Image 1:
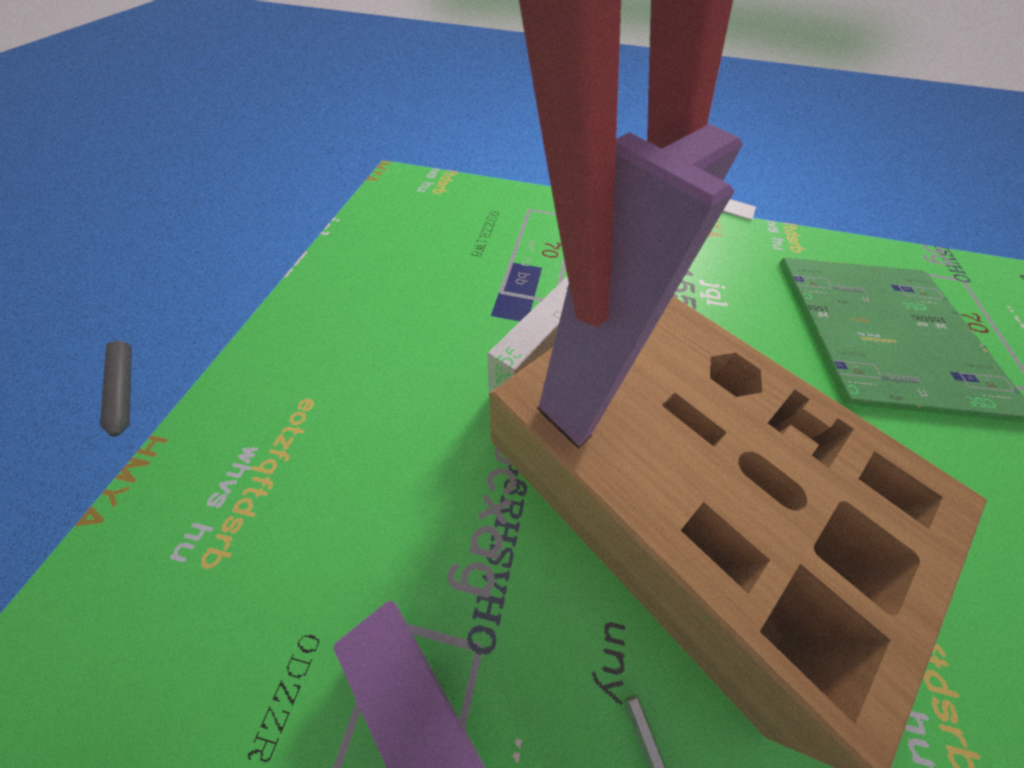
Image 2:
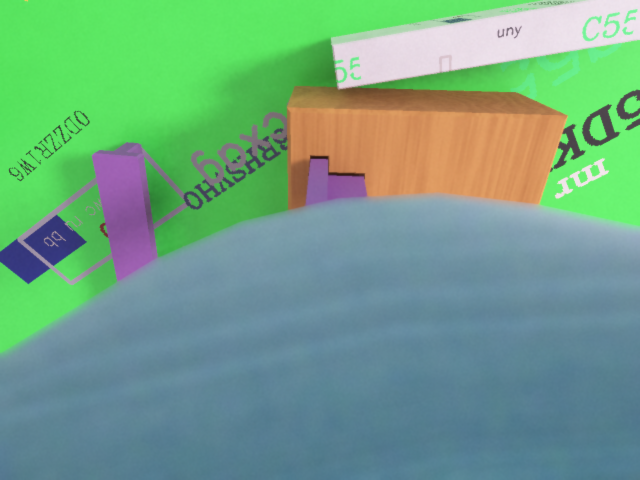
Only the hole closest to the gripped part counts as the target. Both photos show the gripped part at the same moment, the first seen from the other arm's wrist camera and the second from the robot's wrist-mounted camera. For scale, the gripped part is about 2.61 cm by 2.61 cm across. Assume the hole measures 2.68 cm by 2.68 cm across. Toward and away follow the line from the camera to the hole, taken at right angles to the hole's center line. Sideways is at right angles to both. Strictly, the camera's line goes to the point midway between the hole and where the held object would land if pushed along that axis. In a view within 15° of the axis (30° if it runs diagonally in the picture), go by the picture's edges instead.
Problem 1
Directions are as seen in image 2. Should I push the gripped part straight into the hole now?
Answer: Yes. It's lined up and straight, so guide it straight in.
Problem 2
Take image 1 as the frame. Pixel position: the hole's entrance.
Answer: (576, 410)
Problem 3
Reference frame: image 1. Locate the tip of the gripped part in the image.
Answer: (576, 410)
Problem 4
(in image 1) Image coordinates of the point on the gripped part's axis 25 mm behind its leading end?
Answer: (589, 383)
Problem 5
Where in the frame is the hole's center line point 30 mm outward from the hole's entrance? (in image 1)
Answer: (589, 375)
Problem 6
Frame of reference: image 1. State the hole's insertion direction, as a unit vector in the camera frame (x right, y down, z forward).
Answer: [-0.04, 0.54, 0.84]
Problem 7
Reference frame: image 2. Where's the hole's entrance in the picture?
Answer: (336, 182)
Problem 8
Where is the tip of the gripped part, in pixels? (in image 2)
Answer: (336, 183)
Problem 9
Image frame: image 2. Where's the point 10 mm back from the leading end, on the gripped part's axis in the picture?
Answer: (336, 192)
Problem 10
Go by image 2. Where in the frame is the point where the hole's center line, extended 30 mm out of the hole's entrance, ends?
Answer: (338, 209)
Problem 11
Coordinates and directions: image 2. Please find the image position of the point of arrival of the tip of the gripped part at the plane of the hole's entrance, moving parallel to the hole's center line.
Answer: (336, 183)
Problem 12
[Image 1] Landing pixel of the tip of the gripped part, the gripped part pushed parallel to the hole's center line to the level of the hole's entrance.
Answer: (576, 411)
